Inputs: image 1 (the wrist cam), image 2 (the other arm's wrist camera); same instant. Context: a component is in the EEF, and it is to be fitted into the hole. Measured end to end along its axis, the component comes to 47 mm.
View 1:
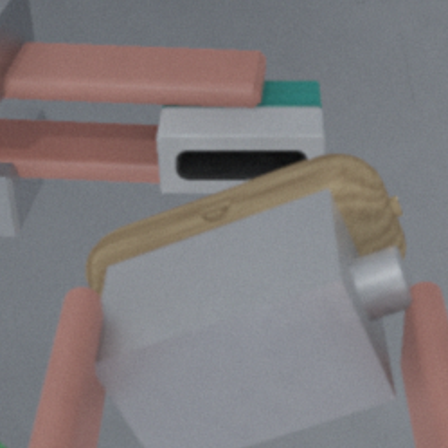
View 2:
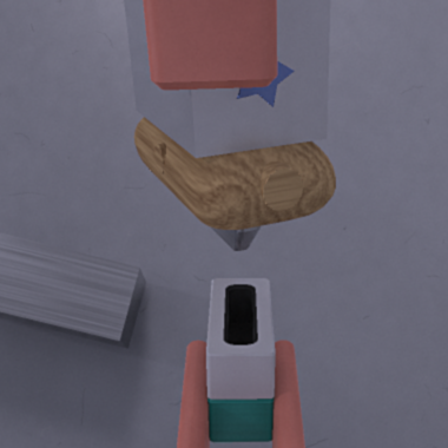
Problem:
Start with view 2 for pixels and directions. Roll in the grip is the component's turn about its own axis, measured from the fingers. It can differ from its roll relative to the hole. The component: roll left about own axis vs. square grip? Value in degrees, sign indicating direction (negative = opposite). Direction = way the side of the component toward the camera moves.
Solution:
-22

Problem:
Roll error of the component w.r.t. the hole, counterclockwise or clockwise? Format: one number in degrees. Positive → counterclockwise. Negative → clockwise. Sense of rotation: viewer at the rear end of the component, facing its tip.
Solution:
22

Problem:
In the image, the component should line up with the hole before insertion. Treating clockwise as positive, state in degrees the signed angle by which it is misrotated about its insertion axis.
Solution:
-22°

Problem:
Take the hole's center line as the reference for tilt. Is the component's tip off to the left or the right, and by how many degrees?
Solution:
The right, 2°

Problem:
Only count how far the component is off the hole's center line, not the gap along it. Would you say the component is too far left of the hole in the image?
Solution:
Yes

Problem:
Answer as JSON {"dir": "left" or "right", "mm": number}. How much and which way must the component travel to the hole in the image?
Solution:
{"dir": "right", "mm": 2.4}

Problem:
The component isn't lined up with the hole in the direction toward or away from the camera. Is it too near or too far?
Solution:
Too far
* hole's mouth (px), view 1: (241, 165)
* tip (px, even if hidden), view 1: (245, 205)
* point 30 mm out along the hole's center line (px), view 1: (238, 257)
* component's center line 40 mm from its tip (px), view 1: (245, 348)
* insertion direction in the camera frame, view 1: [-0.03, -0.56, 0.83]
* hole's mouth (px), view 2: (240, 312)
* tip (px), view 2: (228, 237)
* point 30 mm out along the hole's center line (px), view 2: (240, 182)
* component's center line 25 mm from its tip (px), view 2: (222, 116)
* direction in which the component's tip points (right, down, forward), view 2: [0.03, 0.87, 0.49]
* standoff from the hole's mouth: 17.7 mm
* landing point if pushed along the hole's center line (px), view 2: (229, 309)
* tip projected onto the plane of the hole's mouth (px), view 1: (247, 154)
